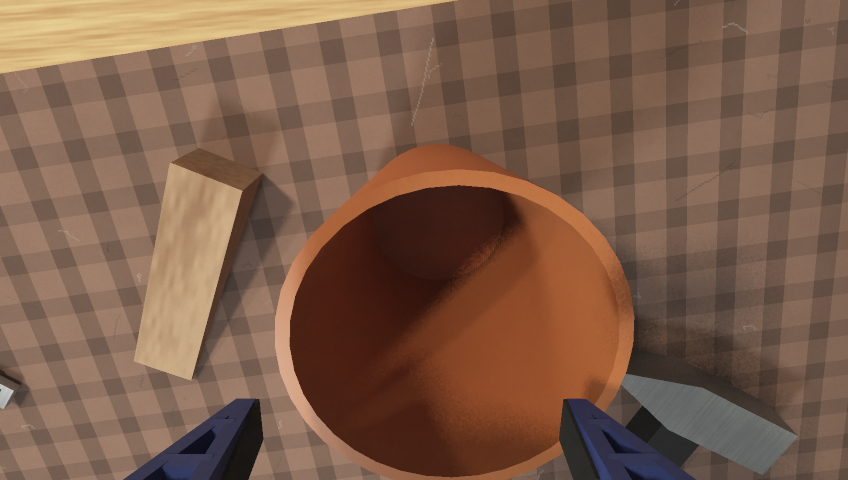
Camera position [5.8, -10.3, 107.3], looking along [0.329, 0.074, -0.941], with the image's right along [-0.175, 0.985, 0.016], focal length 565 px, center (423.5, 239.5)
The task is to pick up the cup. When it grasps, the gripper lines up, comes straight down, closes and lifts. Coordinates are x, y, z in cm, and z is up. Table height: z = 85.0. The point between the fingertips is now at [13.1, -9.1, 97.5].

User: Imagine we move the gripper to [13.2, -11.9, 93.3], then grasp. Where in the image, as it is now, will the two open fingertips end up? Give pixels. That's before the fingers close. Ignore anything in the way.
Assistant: [197, 308] and [424, 309]

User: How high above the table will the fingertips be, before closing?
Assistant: 8.3 cm

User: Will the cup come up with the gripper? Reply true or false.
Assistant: true

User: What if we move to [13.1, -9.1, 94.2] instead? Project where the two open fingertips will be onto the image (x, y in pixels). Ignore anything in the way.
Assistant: [294, 336] and [530, 336]

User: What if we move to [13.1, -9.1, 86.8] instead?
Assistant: [332, 242] and [493, 243]

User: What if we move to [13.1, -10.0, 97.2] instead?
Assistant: [225, 403] and [518, 404]

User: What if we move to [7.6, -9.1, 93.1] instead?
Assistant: [324, 121] and [574, 124]
